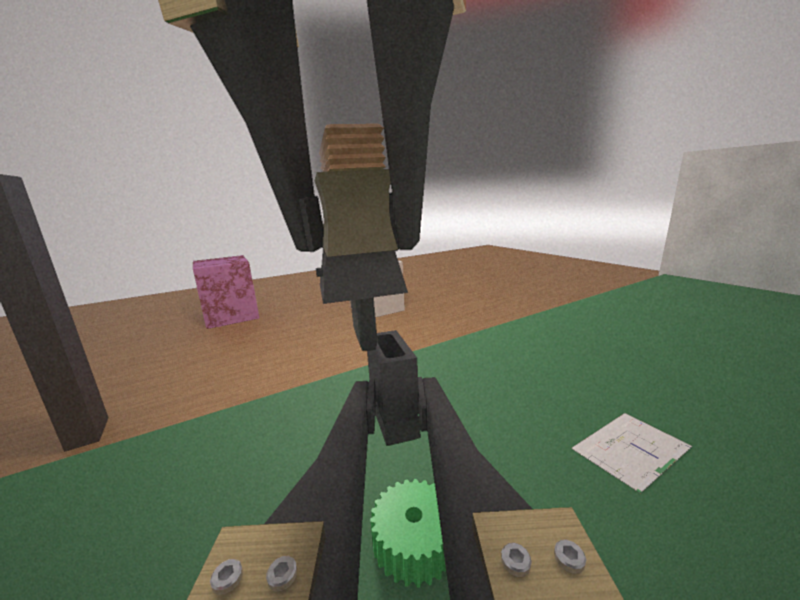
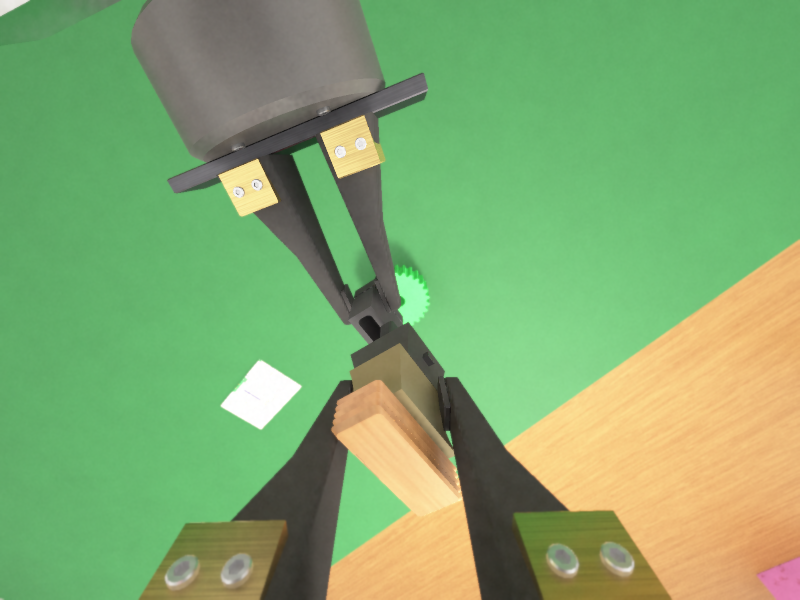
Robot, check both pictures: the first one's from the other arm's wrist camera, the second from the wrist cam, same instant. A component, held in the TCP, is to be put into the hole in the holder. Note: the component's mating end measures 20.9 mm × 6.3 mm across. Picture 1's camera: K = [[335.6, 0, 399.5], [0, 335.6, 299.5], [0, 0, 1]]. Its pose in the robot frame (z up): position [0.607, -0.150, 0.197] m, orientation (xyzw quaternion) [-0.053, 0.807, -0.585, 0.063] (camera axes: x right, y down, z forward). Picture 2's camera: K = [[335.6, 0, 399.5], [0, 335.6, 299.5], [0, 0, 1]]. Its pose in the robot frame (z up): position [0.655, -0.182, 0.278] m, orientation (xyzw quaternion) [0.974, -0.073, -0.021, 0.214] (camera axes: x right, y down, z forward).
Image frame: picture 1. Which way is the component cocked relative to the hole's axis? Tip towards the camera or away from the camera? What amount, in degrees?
0°
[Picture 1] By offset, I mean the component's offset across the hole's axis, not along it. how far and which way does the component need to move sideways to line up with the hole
8.5 mm right
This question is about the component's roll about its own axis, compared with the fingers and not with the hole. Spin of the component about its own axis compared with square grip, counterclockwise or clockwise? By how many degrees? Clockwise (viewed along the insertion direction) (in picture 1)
31° counterclockwise
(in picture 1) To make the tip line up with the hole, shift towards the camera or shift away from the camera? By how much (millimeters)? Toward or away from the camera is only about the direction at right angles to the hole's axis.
4.5 mm towards
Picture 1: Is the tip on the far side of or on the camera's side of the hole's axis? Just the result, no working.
far side
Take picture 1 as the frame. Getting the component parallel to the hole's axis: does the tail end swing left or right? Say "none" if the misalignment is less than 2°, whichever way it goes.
none
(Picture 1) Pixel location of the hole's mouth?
(388, 345)
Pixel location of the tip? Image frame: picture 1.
(365, 341)
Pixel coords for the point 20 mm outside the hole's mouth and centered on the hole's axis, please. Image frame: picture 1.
(385, 292)
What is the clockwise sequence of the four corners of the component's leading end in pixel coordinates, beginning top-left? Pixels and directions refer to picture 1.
(355, 334), (368, 332), (376, 349), (362, 352)
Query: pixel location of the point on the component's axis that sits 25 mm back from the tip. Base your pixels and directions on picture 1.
(359, 276)
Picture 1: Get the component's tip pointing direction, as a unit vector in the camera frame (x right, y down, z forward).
[0.06, 0.96, 0.28]
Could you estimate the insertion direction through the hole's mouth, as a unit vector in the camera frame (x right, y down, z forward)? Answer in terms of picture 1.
[0.05, 0.96, 0.28]
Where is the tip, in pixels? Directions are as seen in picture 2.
(397, 336)
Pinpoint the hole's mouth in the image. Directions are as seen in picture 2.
(376, 334)
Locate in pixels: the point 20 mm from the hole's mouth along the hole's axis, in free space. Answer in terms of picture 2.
(374, 360)
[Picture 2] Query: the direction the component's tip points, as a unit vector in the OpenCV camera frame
[-0.02, -0.44, 0.90]
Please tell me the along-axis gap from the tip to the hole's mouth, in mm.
0.2
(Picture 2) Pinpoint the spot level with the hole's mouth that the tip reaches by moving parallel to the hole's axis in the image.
(397, 335)
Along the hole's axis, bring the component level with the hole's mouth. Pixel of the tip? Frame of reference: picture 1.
(365, 342)
